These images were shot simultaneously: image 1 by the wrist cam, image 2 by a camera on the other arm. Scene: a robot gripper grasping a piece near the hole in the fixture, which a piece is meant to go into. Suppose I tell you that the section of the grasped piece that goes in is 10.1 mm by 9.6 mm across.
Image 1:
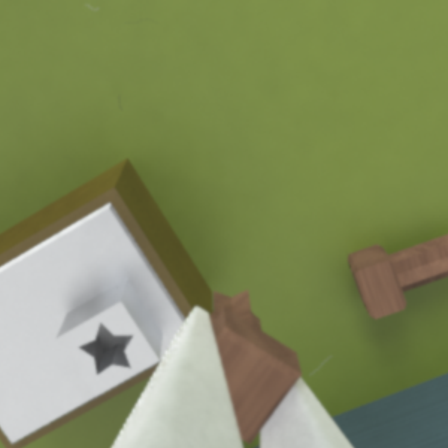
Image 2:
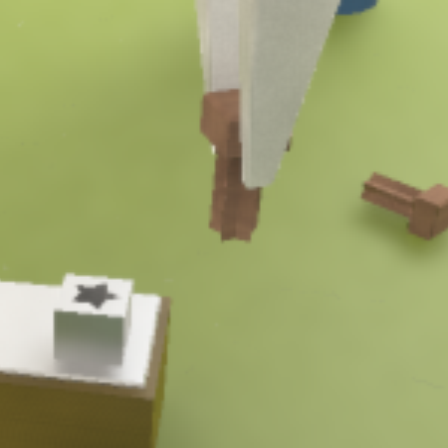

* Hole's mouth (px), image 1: x=108, y=349
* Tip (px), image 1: x=231, y=312
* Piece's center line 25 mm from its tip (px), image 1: x=236, y=374
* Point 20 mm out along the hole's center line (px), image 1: x=95, y=395
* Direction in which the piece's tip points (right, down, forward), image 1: [0.01, -0.22, 0.98]
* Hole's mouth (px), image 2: x=94, y=294
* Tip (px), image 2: x=233, y=231
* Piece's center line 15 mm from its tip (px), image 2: x=240, y=168
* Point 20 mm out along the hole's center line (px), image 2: x=96, y=218
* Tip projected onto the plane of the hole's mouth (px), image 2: x=225, y=305
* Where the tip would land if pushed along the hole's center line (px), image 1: x=228, y=277

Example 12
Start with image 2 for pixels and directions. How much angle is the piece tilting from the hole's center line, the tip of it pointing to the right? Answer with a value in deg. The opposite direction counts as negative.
0

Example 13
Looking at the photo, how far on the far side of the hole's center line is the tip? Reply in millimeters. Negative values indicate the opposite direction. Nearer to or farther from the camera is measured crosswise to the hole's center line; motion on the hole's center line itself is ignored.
-1.1

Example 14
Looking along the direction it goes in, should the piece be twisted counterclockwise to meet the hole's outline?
No.

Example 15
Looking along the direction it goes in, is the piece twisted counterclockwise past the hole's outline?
Yes.

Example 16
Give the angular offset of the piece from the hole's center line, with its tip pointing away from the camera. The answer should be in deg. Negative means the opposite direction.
0
